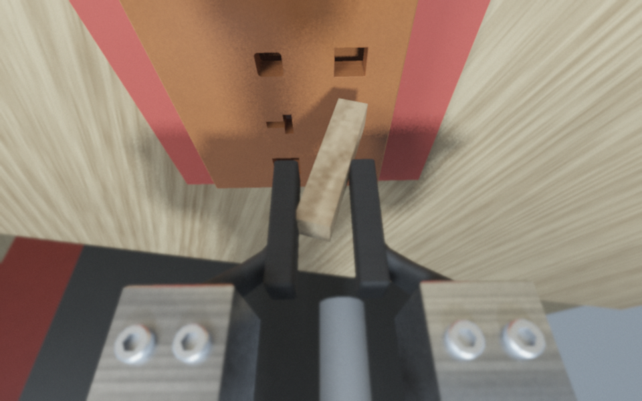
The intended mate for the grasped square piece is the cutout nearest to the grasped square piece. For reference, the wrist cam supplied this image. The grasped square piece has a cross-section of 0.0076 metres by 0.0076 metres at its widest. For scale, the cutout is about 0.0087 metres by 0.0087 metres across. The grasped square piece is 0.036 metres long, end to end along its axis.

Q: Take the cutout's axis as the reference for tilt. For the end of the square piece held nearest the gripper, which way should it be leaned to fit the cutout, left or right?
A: right
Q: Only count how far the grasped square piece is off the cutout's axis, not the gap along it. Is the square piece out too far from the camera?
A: Yes
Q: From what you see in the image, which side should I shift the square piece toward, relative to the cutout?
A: The right
